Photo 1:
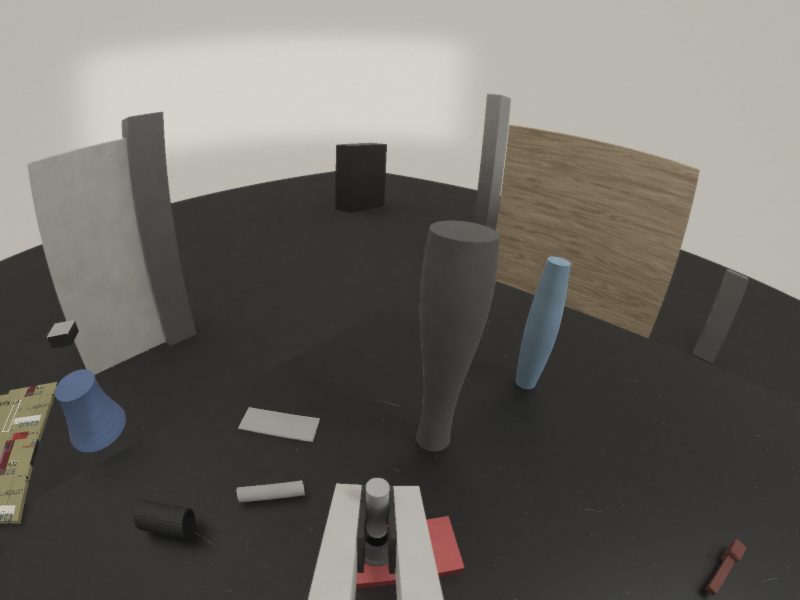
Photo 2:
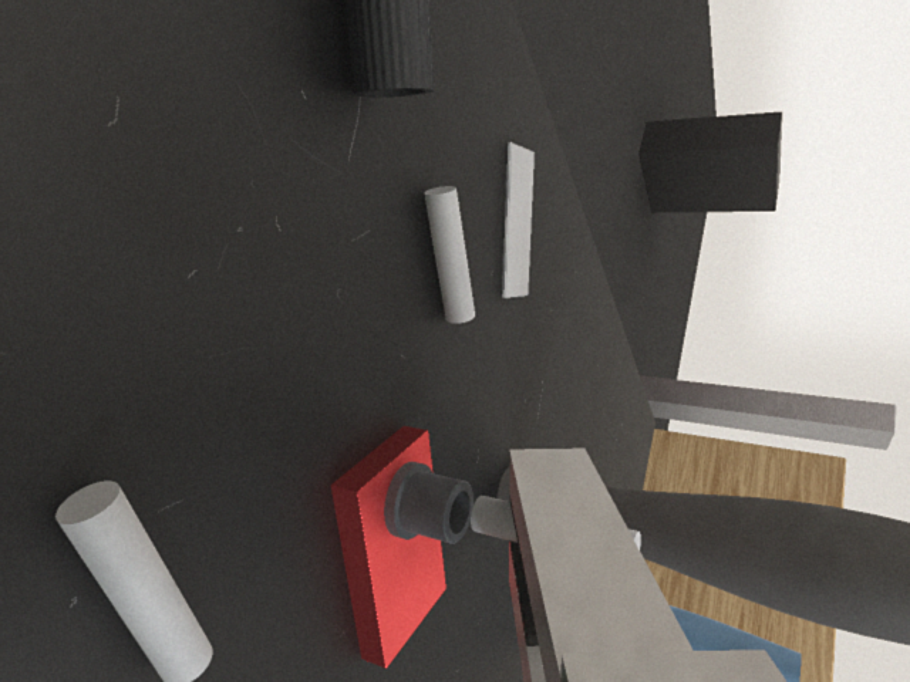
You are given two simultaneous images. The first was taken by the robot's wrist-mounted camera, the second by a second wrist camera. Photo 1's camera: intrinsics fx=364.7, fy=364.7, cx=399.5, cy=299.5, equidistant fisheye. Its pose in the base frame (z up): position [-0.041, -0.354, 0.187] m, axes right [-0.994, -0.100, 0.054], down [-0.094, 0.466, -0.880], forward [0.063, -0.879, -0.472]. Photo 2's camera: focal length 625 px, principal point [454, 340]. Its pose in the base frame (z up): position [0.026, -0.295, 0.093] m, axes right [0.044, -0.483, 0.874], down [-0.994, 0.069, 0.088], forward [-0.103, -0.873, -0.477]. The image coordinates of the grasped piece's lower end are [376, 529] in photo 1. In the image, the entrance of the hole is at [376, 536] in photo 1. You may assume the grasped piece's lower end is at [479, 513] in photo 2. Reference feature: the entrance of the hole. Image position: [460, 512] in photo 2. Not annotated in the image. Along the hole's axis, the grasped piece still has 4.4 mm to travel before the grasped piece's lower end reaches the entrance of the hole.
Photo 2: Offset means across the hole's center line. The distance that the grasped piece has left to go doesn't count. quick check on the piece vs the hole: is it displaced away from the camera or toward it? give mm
away from the camera, 1.5 mm
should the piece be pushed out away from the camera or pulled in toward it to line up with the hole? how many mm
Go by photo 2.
pulled in toward the camera, 1.5 mm
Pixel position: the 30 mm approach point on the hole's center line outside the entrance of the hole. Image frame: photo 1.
[377, 506]
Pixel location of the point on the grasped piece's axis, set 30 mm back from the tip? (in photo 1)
[377, 498]
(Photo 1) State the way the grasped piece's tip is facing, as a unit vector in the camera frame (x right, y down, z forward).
[-0.05, 0.88, 0.47]
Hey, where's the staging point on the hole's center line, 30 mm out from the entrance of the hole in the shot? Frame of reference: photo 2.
[576, 541]
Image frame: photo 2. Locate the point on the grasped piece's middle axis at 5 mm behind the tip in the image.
[497, 517]
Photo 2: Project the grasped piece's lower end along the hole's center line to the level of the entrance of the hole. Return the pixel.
[463, 509]
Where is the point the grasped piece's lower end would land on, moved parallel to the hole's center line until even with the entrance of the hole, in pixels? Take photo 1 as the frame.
[376, 533]
